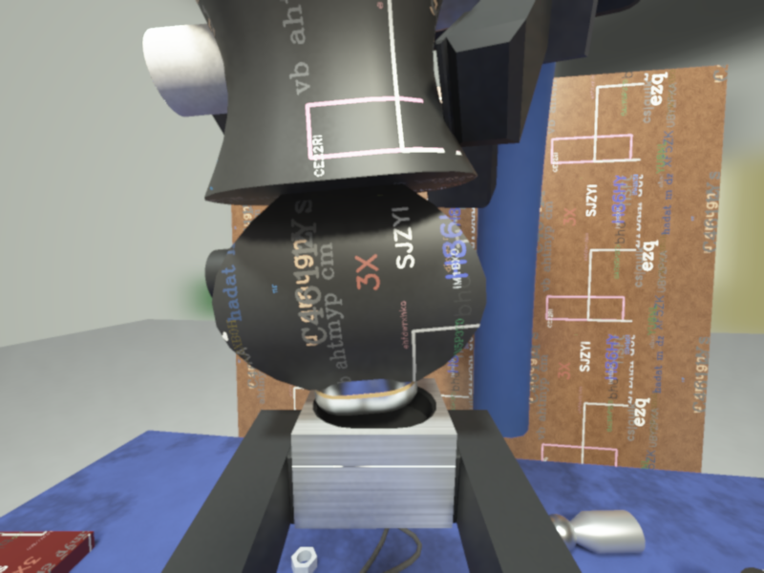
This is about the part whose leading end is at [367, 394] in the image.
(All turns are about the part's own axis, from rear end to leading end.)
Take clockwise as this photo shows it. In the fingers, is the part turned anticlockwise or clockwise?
anticlockwise
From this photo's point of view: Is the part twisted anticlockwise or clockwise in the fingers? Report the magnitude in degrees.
anticlockwise, 27.8°
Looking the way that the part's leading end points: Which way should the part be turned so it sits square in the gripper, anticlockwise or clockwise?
clockwise
